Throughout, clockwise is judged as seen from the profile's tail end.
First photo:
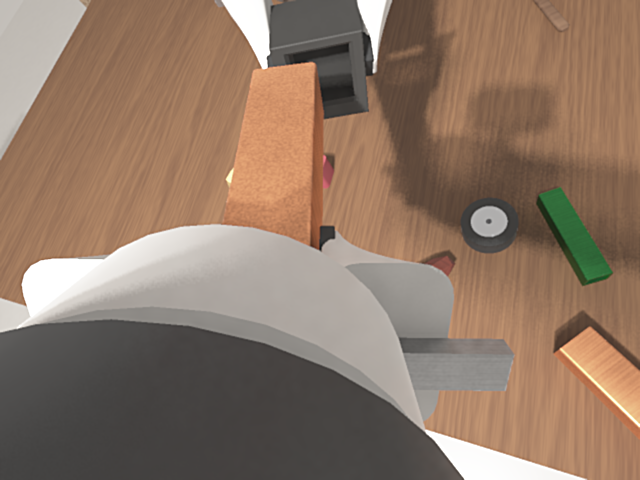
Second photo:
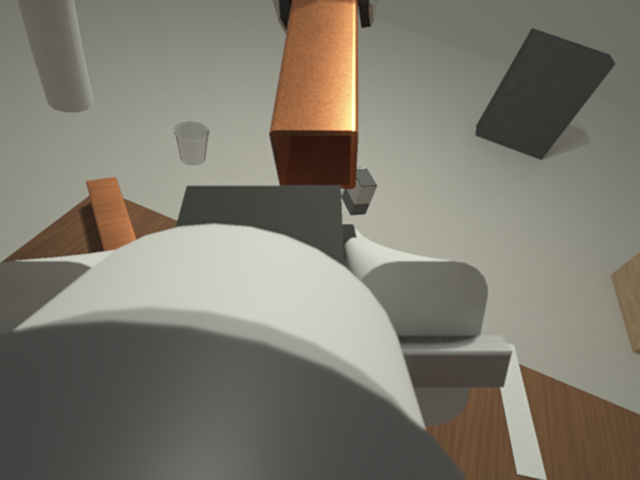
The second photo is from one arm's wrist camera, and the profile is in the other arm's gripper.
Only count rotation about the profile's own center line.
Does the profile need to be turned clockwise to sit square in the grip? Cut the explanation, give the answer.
yes
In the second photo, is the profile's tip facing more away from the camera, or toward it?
toward
